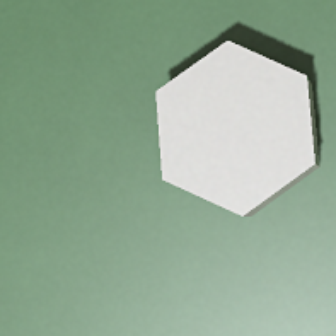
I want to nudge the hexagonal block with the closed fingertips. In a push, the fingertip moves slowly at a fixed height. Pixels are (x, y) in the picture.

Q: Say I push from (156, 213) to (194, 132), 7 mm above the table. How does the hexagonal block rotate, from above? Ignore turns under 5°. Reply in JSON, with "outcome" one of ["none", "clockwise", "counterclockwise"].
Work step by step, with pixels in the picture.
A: In the picture, it goes mostly up.
The center of mass is at (240, 130).
The push's line passes left of the center of mass.
Pushing up, left of the center of mass, turns it clockwise.
Answer: {"outcome": "clockwise"}
